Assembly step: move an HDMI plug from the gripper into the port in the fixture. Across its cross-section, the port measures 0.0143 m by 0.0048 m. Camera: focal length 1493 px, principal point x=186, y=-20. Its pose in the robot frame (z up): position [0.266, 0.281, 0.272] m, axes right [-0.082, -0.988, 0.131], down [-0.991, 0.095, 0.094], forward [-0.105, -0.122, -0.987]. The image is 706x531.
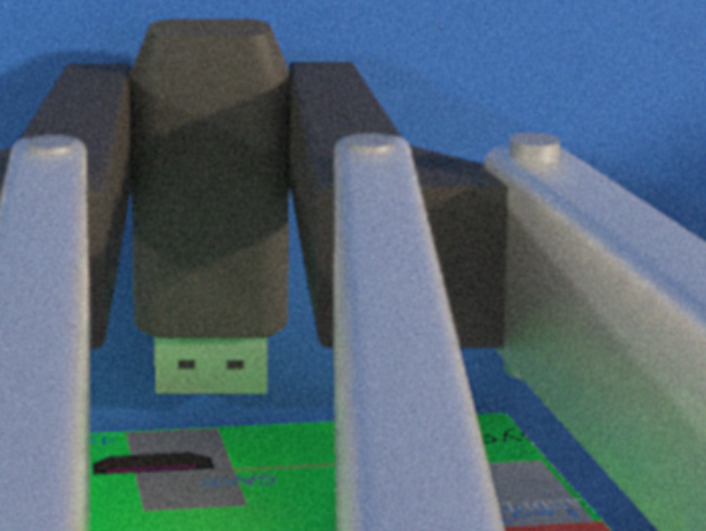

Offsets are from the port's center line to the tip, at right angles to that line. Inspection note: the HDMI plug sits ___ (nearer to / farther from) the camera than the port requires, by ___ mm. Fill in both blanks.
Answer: Farther from, 6.6 mm
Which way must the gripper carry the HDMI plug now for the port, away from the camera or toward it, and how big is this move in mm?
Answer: Toward the camera, 6.6 mm.
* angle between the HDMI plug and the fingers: 85°
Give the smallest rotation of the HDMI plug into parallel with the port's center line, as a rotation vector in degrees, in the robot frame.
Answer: [1, 10, -2]
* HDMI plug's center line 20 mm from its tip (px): x=210, y=241
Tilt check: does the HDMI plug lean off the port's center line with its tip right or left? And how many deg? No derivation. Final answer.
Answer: 1° right
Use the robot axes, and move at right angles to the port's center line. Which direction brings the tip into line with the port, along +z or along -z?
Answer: +z
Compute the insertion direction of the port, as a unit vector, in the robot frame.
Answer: [-1.00, 0.09, 0.00]
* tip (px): x=211, y=385
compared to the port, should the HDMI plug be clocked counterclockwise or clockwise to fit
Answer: counterclockwise
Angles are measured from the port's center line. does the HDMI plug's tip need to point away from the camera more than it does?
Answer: no
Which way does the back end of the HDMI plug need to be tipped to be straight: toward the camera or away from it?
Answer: The back end needs to be tipped away from the camera.
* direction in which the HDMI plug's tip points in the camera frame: [0.01, 0.96, 0.26]
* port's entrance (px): x=152, y=463
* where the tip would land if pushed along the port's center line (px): x=210, y=441
